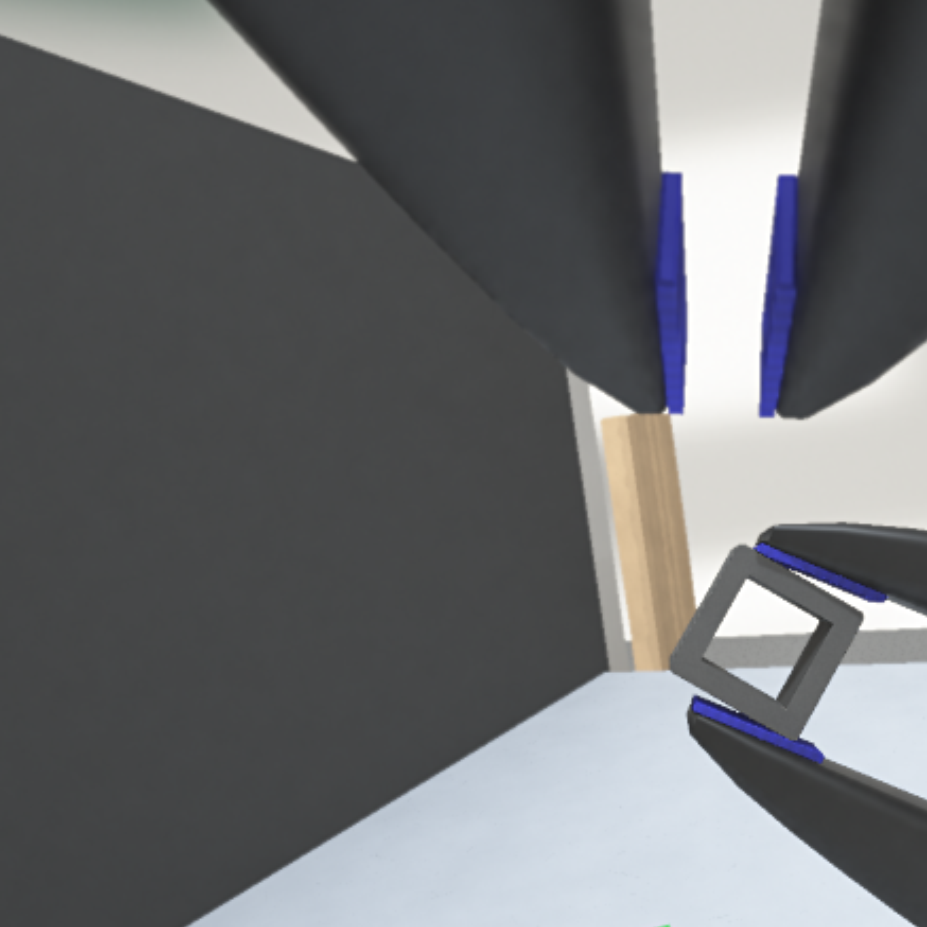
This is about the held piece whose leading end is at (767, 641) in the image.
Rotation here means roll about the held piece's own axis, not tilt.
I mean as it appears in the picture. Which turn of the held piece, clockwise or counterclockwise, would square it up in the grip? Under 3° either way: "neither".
Counterclockwise
